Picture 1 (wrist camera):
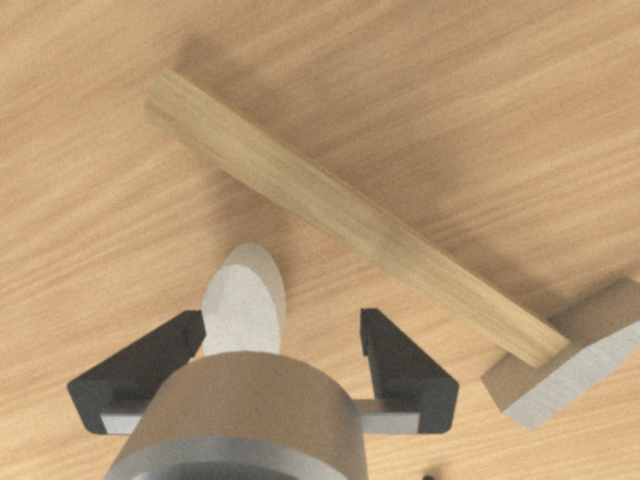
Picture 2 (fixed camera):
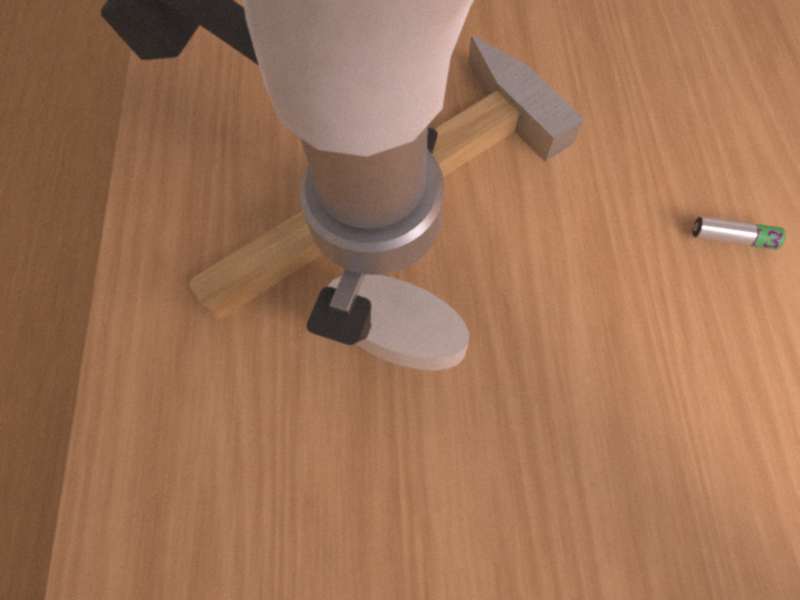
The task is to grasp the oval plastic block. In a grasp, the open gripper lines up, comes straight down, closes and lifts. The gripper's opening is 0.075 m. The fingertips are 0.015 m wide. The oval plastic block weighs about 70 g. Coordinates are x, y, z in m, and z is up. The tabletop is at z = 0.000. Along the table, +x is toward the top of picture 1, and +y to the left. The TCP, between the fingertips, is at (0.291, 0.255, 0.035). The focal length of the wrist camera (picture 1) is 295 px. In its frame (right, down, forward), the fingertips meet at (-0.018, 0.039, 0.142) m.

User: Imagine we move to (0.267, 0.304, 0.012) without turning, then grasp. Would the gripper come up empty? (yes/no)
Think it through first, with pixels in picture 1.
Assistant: Open fingertips: (142, 330) and (269, 329)
Their height above the table: 0.012 m
Way in: a finger hits the oval plastic block at (265, 357).
Answer: yes

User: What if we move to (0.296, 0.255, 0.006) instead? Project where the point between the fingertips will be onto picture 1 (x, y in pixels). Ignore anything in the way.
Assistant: (288, 281)
